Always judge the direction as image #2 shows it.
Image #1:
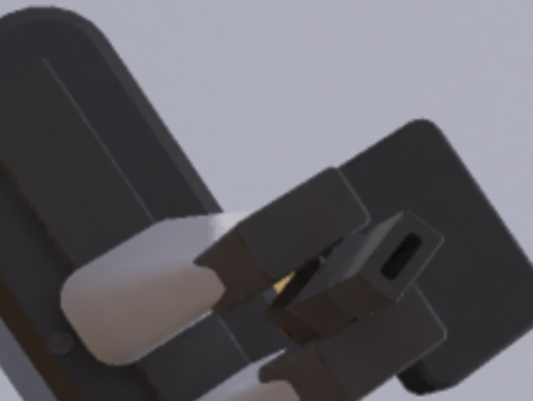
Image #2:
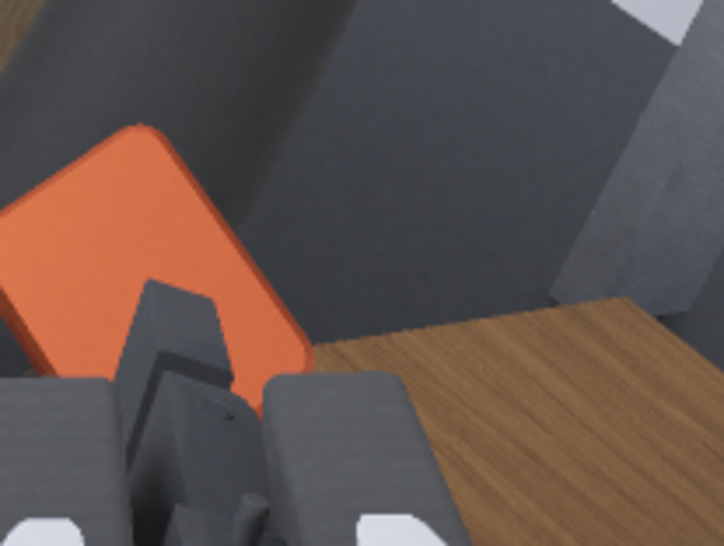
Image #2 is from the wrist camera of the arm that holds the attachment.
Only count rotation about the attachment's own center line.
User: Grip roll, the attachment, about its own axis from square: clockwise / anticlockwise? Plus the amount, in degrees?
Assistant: Clockwise, 19°
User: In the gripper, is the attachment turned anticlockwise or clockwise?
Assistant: Clockwise
